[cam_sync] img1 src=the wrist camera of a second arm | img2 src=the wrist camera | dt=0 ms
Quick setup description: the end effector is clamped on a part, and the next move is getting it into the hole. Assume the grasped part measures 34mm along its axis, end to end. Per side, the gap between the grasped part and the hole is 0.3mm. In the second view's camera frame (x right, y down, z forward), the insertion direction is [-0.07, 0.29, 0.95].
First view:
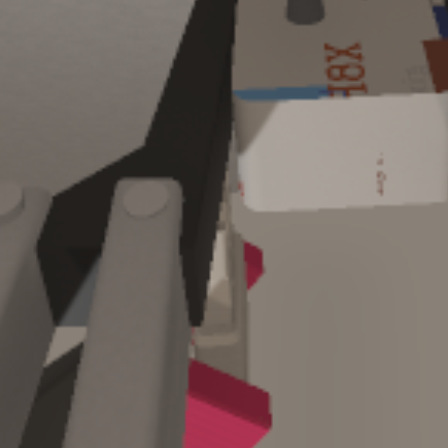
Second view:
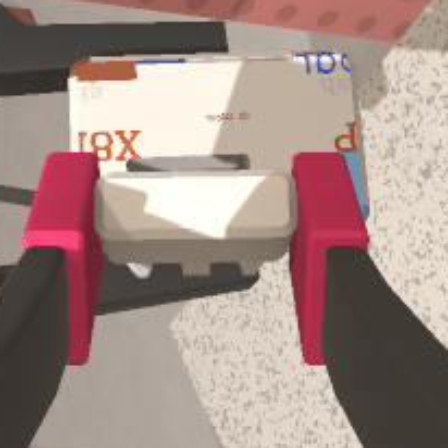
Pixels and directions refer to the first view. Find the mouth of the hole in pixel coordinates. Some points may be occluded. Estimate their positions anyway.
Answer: [309, 121]
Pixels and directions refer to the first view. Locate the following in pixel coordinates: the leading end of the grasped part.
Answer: [210, 191]
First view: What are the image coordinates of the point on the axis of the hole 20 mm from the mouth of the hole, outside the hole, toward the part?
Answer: [313, 221]
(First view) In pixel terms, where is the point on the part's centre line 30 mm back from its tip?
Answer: [224, 338]
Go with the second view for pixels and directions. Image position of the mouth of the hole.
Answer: [188, 172]
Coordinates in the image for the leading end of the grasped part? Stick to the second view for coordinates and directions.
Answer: [195, 259]
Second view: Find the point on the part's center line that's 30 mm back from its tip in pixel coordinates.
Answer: [195, 211]
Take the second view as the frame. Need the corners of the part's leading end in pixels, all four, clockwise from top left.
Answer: [136, 243], [254, 241], [255, 274], [136, 276]
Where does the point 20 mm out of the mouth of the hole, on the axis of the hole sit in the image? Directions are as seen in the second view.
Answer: [199, 134]
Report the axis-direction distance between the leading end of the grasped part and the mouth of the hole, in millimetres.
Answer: 12 mm
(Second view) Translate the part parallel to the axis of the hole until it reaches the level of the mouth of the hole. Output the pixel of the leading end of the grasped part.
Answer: [189, 273]
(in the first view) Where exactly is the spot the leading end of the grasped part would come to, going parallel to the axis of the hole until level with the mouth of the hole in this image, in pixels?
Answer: [204, 130]
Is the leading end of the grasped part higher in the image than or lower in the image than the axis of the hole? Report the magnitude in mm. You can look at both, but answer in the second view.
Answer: Lower, 15 mm
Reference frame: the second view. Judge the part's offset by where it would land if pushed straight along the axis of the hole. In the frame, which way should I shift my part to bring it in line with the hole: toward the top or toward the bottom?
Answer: top
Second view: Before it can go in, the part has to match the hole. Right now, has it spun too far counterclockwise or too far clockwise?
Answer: clockwise
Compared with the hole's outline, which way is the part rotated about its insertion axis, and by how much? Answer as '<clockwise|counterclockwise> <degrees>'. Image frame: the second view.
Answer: clockwise 2.5
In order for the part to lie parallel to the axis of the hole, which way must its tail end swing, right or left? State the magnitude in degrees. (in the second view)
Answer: Right, 4.3°
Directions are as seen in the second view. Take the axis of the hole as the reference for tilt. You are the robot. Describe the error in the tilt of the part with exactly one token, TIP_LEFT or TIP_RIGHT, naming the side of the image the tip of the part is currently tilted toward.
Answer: TIP_RIGHT
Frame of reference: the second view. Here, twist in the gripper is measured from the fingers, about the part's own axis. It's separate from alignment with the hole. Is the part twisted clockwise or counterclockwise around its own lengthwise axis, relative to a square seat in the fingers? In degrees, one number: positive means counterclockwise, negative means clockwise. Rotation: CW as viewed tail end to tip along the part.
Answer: 1.0
